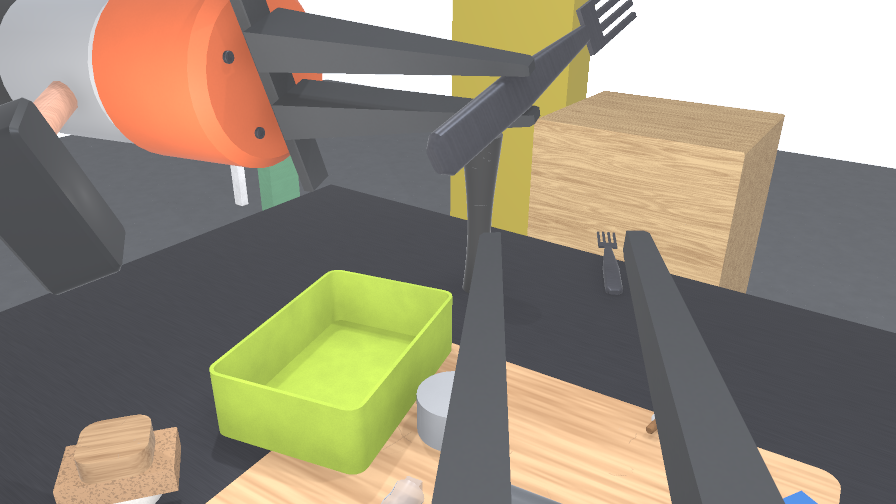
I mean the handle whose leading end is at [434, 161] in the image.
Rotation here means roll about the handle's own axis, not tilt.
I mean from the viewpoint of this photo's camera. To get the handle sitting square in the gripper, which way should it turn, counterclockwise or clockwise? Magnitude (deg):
Clockwise, 17.0°
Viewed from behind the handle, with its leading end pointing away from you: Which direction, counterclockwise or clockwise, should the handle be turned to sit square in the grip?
Counterclockwise
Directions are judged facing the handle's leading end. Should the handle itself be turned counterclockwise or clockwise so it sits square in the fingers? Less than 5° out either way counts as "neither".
Clockwise
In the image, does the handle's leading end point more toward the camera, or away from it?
Toward
